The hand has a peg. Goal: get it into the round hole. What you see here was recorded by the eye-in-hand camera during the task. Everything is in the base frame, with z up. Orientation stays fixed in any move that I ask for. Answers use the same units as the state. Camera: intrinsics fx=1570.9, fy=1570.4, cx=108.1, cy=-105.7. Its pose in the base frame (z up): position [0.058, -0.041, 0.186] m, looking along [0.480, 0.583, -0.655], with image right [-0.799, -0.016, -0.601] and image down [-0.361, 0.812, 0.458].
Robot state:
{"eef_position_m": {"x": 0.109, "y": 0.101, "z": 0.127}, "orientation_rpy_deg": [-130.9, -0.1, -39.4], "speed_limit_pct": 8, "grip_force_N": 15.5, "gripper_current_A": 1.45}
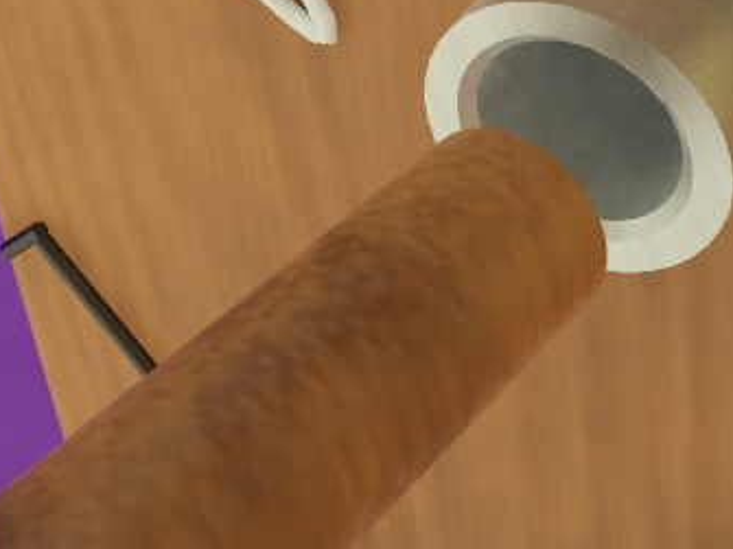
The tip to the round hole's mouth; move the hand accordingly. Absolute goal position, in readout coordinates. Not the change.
{"x": 0.109, "y": 0.101, "z": 0.110}
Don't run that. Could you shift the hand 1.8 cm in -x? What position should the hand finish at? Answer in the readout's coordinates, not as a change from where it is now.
{"x": 0.091, "y": 0.101, "z": 0.127}
